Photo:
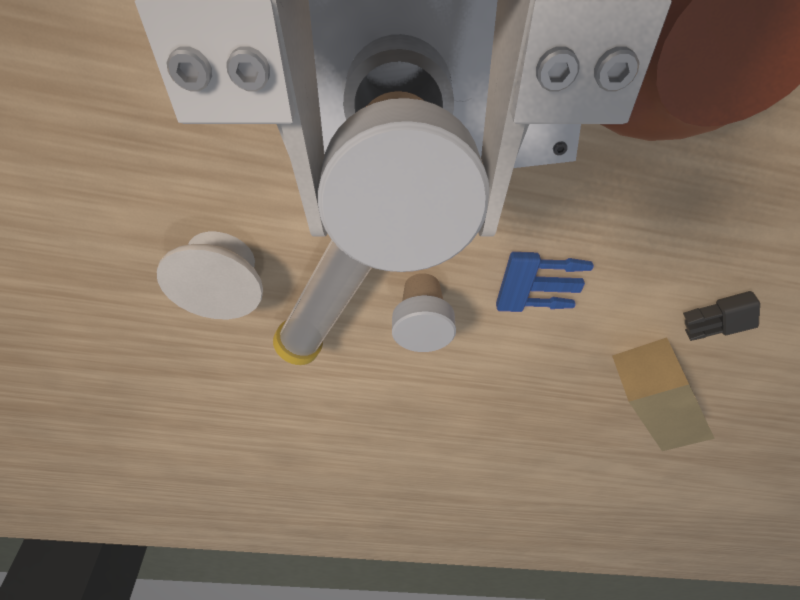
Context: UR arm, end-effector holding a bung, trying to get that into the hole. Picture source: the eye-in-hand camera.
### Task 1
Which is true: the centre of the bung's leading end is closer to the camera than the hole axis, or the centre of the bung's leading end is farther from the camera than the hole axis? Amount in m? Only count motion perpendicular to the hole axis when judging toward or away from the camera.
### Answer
0.003 m closer
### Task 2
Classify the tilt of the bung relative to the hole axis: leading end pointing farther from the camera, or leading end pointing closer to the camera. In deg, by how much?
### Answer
5.1° farther
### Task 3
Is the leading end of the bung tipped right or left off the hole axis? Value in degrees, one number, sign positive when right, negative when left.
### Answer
-2.5
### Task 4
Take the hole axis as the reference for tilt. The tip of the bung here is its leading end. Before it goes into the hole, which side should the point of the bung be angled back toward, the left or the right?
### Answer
It should be angled back toward the right.
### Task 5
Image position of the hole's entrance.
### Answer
(398, 107)
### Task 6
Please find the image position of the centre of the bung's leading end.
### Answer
(397, 132)
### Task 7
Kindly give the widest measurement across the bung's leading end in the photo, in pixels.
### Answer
81
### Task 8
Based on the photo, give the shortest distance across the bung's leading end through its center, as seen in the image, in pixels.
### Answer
78
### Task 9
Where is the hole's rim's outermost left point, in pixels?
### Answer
(354, 106)
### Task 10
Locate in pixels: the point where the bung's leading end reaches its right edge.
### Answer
(437, 132)
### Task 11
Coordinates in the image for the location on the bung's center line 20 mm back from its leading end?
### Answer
(401, 173)
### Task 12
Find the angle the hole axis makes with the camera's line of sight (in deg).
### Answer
25.9
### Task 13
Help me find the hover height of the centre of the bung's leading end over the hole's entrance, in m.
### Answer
0.020
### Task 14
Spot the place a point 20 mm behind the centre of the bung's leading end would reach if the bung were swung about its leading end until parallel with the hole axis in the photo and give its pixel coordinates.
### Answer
(397, 181)
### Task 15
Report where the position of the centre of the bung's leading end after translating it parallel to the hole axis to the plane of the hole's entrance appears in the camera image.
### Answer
(398, 95)
